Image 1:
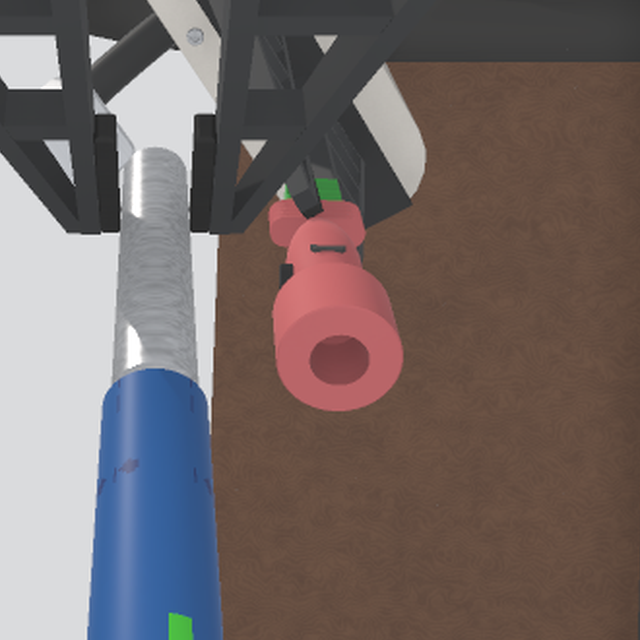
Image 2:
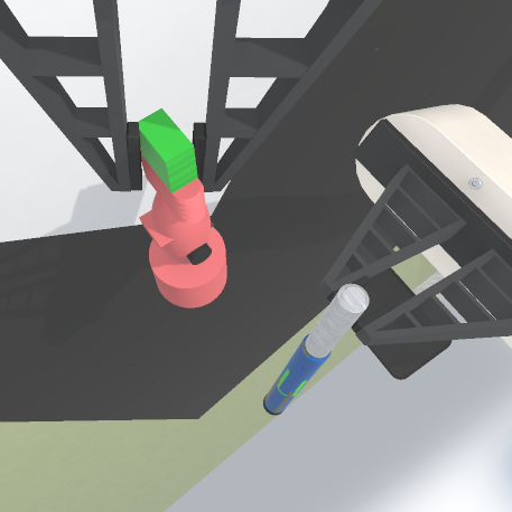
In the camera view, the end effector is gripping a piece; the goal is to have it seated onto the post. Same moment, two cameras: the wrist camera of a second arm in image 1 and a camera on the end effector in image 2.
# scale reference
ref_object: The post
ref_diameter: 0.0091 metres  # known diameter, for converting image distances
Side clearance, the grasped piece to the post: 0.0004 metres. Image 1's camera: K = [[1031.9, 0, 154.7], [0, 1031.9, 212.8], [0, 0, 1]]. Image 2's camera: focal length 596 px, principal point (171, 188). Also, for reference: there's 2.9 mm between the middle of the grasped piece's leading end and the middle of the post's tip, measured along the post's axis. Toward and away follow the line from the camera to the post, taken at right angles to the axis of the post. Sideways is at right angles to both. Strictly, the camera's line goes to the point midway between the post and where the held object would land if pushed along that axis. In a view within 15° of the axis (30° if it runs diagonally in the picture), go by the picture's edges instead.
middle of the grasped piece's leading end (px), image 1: (339, 360)
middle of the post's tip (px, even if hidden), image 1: (155, 170)
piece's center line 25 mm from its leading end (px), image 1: (326, 286)
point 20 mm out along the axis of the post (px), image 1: (155, 111)
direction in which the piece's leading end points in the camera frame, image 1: [-0.07, 0.43, -0.90]
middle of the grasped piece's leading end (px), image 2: (191, 274)
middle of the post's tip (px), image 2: (354, 296)
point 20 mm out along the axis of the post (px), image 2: (375, 268)
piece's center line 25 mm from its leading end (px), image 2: (183, 235)
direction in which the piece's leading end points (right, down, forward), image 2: [0.11, 0.52, 0.85]
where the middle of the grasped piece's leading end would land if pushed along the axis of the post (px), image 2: (190, 278)
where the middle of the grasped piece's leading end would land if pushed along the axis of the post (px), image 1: (342, 372)

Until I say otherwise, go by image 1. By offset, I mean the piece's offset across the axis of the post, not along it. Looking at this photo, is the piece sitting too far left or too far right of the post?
It's sitting too far right.

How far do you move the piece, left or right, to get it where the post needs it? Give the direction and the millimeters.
23.7 mm left

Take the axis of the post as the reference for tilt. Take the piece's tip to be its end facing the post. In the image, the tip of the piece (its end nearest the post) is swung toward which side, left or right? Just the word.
left

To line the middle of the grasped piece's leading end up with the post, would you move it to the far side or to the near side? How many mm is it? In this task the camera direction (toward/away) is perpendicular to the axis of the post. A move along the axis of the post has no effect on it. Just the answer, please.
near side, 41.6 mm

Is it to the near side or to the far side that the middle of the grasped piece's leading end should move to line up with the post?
near side

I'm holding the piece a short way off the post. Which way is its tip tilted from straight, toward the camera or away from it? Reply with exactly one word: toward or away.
toward

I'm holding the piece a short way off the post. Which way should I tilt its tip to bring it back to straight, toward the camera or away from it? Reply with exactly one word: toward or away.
away

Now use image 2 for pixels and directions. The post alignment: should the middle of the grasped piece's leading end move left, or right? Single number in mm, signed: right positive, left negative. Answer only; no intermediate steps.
+45.3

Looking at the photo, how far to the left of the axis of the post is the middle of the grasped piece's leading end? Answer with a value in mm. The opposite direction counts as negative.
+45.3
